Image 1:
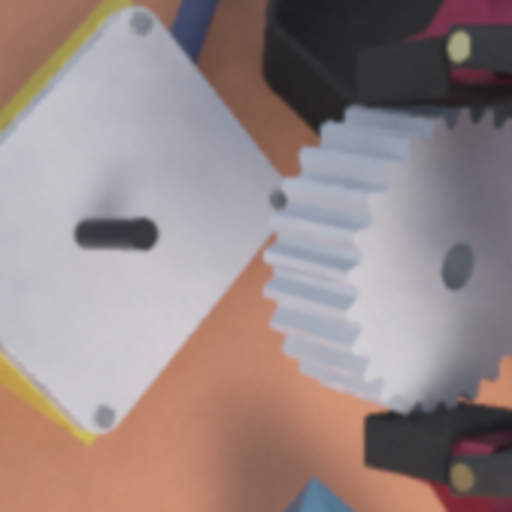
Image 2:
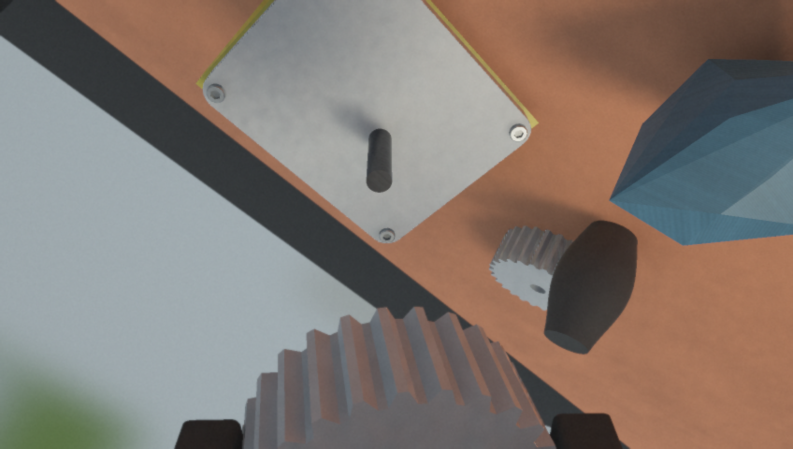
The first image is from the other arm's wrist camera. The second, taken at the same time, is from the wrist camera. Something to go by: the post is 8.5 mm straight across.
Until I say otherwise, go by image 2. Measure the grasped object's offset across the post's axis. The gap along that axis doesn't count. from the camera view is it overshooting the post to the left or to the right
to the right
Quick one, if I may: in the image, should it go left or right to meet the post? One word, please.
left
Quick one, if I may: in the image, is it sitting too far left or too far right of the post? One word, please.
right
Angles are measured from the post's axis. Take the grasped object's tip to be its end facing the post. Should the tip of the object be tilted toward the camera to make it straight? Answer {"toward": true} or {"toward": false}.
{"toward": true}
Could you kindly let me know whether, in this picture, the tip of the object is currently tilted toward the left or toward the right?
The tip is tilted toward the left.
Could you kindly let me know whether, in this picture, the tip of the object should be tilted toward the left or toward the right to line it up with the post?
The tip should be tilted toward the right.
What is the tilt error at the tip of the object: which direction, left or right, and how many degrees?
Left, 9.2°
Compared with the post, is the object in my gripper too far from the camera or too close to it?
It's too far from the camera.
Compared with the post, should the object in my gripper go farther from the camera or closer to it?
It should go closer to the camera.
